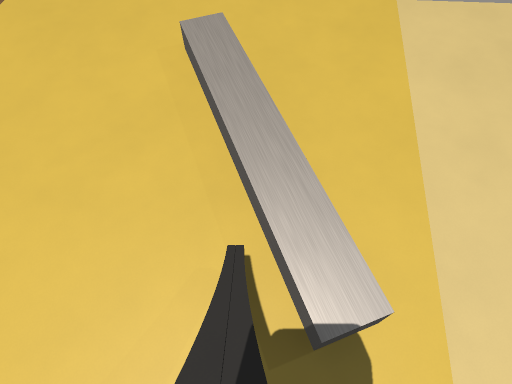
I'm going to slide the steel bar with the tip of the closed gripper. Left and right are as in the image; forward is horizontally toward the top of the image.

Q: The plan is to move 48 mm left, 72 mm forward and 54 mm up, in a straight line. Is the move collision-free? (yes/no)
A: yes

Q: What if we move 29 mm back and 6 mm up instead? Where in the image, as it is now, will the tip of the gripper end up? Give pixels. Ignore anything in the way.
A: (233, 305)
